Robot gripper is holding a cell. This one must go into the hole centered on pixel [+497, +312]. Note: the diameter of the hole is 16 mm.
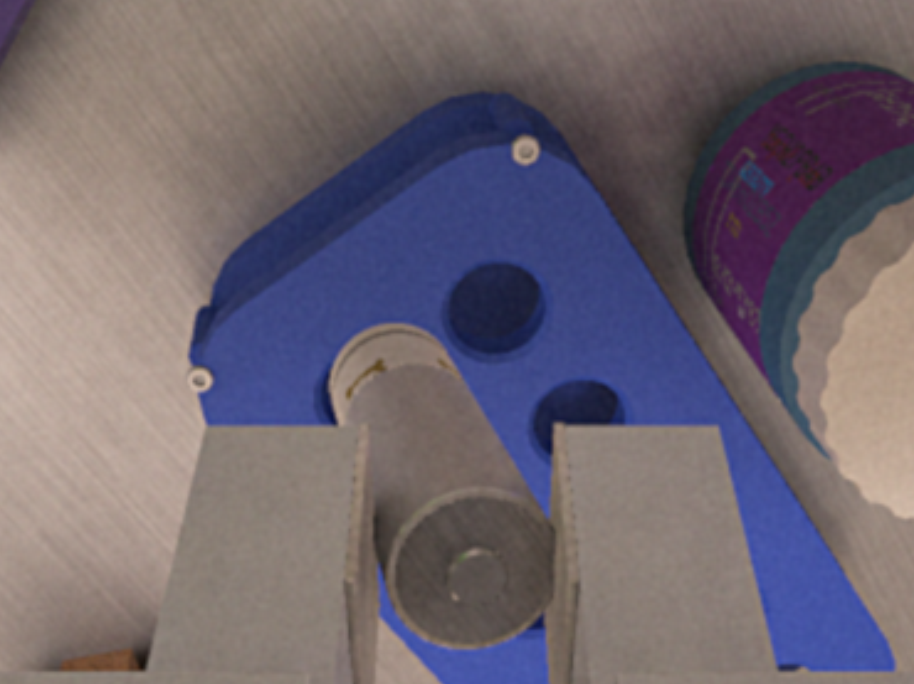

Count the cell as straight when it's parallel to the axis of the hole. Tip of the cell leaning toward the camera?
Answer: No
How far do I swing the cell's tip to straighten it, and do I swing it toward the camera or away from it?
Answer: 7°, toward the camera
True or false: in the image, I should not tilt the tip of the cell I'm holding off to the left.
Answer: True
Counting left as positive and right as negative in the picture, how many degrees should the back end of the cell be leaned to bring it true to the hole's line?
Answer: 6°
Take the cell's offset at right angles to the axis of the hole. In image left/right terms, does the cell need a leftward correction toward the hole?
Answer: No
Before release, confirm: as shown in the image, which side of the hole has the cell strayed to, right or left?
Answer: Left
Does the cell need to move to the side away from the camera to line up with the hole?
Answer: Yes
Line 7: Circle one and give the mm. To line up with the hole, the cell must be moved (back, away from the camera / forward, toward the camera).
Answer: Back, away from the camera, 21 mm
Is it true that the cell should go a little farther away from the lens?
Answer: Yes
